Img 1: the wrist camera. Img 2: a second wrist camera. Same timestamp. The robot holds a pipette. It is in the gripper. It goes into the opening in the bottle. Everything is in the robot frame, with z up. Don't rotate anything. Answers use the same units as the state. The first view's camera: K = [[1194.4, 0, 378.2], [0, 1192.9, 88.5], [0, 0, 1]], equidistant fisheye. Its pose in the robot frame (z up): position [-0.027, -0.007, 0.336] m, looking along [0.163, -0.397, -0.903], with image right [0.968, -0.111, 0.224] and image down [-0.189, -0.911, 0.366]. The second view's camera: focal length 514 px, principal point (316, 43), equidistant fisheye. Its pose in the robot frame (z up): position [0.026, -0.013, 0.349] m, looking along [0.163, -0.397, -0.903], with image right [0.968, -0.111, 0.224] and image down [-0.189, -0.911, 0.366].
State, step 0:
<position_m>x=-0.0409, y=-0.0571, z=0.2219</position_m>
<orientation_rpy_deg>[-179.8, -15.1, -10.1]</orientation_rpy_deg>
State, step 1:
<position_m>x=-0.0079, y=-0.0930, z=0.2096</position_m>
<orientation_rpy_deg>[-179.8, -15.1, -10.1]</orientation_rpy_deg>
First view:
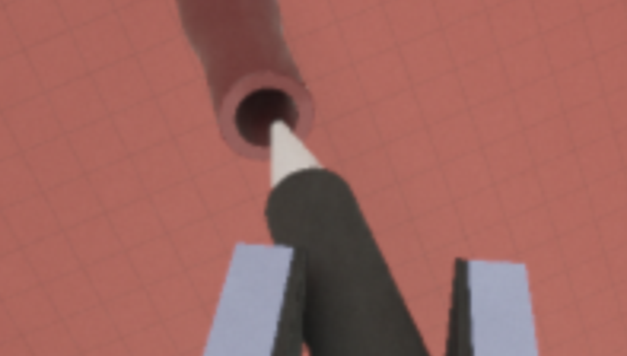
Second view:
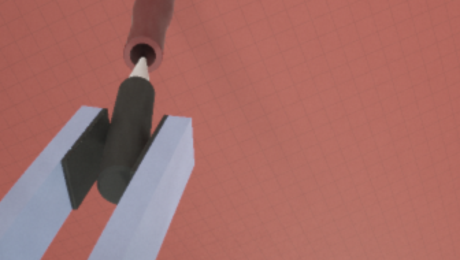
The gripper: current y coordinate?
-0.0930

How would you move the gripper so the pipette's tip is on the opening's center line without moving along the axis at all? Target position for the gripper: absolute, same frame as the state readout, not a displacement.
x=-0.0091, y=-0.0944, z=0.2096
